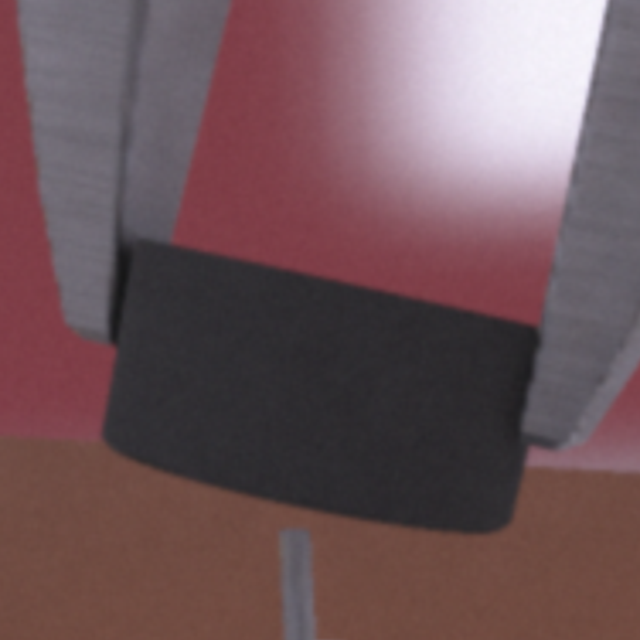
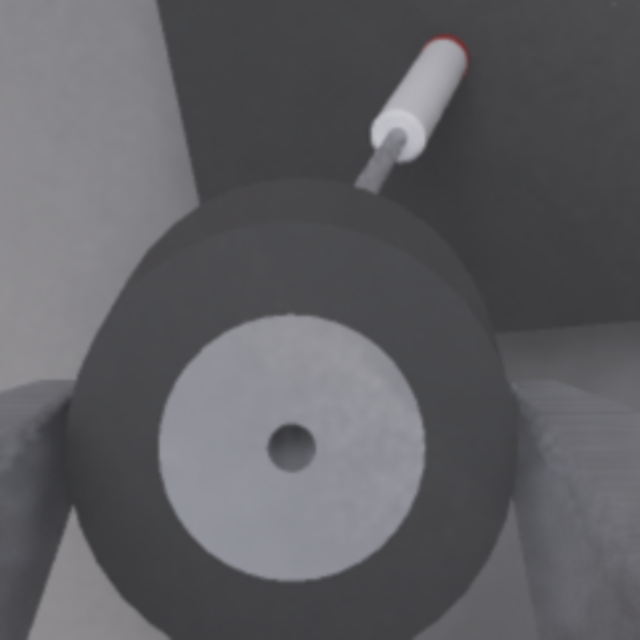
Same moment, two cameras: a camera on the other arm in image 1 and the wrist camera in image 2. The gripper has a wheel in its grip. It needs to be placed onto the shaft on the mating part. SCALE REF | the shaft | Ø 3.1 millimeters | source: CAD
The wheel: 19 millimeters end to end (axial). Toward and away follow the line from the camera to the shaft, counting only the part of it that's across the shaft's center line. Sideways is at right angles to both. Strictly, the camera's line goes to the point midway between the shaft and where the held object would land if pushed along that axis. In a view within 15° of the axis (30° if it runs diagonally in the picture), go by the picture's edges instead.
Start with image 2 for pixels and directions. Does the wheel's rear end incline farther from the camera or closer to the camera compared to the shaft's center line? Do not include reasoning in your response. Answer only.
Closer
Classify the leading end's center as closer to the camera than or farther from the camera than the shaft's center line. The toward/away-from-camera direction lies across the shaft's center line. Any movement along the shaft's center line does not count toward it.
Farther
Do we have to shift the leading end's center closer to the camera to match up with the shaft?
Yes
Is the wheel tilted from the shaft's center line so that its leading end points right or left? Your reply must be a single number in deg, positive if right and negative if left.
-7
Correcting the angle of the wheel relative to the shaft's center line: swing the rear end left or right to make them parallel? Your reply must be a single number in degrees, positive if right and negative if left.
-7
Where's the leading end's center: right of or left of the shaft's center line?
Right
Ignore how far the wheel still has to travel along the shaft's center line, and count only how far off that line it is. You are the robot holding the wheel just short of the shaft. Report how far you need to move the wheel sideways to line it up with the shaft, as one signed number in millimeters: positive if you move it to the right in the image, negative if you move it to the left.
-4.0 mm
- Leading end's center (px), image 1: (306,484)
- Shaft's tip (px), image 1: (294,532)
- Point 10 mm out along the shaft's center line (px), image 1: (289,432)
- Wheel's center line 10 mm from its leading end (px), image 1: (327,381)
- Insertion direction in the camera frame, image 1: [0.04, 0.96, 0.29]
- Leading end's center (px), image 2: (300,372)
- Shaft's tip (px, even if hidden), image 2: (288,316)
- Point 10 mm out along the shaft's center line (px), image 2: (262,359)
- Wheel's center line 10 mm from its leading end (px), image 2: (296,409)
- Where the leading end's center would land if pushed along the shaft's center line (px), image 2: (313,348)
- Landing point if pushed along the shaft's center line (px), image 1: (308,539)
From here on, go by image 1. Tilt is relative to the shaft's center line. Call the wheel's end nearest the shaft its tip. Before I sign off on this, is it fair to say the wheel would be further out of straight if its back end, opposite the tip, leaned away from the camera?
Yes
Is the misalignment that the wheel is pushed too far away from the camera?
No
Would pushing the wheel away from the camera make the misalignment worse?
No
